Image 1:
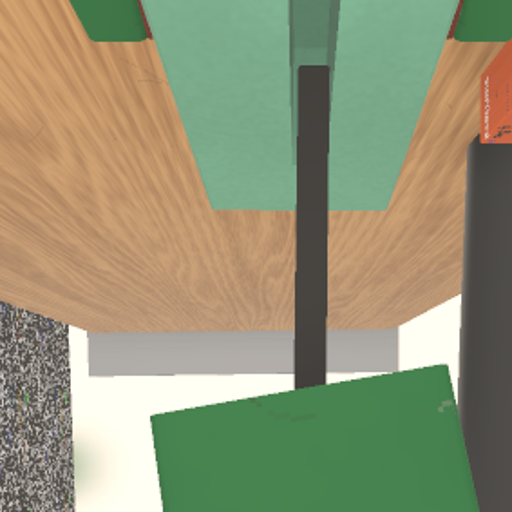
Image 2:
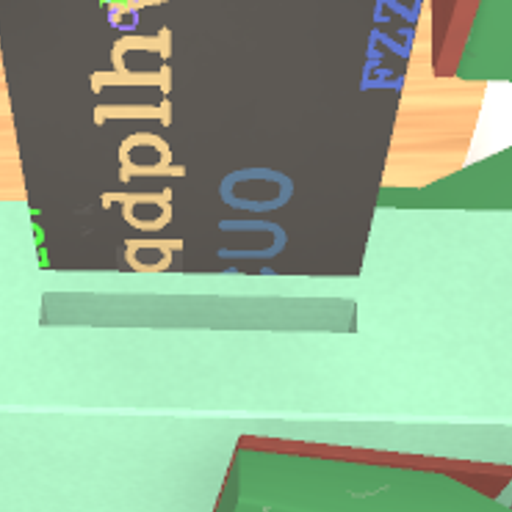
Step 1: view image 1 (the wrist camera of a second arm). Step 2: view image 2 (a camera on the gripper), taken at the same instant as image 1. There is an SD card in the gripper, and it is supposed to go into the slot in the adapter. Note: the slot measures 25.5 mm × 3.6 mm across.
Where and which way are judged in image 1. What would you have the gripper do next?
It's lined up and straight, so slide it straight in.

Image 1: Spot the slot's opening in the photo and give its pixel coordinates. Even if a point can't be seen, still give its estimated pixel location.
(311, 95)

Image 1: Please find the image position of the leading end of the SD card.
(310, 152)

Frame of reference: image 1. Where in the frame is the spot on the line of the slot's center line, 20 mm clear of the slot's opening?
(308, 327)

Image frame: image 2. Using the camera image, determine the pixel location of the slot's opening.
(198, 311)

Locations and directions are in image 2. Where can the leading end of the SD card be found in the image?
(199, 264)

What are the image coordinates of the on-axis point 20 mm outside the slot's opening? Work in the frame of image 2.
(203, 79)

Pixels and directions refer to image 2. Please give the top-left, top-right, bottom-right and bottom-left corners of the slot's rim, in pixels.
(42, 291), (356, 298), (357, 333), (38, 325)

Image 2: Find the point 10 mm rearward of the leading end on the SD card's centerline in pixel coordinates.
(202, 150)

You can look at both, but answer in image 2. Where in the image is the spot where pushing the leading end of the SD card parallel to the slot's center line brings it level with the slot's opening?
(198, 311)

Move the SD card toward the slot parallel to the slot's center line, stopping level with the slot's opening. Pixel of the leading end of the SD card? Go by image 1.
(311, 95)
